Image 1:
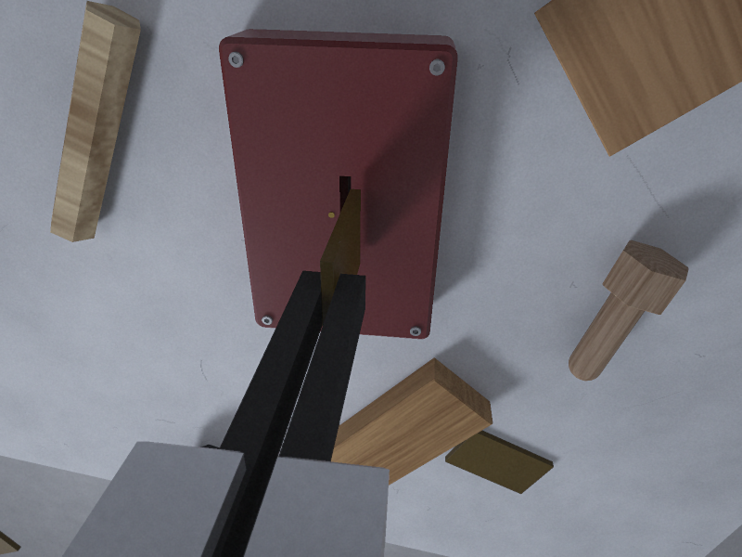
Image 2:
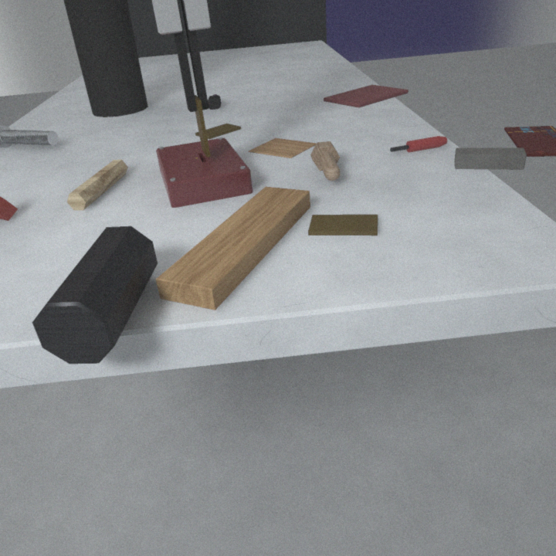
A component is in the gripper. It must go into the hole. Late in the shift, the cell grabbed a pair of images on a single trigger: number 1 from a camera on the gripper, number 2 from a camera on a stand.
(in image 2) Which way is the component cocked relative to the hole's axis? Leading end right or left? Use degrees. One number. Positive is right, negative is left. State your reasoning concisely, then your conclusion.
Leading end at (206, 153)
30 mm back along its center line: (199, 117)
If it were straight, that would be at (200, 117)
The difference has a component of 0.8 px left
At about 1.22 px/mm, that's 0.8 / 1.22 = 0.7 mm
Its rear end leans asin(0.7 / 30) = 1° that way, so its leading end points right
Answer: 1
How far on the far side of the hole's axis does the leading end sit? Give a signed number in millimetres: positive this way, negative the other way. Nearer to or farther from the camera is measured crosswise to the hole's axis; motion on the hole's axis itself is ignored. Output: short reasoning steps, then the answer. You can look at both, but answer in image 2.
Image 2: leading end at (206, 153), hole at (202, 157)
Image 1: leading end at (355, 227), hole at (345, 215)
Let g be the gap along the axis, d the offset away from image 2's camera, and s the offset to the right in image 2
s ≈ 4.0 mm
In image 2 it looks 3.2 mm out along the axis: 0.96 g + 0.3 d = 3.2
In image 1 it looks 2.7 mm out along the axis: 0.45 g - 0.88 d - 0.16 s = 2.7
Solving: g = 3.9 mm, d = -1.8 mm
Answer: -1.8
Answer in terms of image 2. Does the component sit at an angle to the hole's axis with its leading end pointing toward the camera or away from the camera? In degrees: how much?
Toward, 1 deg
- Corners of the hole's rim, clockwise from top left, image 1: (339, 175), (351, 176), (351, 251), (340, 251)
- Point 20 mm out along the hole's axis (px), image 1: (335, 245)
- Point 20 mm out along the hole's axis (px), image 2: (198, 134)
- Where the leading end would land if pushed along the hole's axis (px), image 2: (206, 157)
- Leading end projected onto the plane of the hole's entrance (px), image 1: (357, 222)
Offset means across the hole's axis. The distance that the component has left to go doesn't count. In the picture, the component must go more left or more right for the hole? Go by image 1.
More left
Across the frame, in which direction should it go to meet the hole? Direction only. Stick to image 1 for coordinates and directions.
left
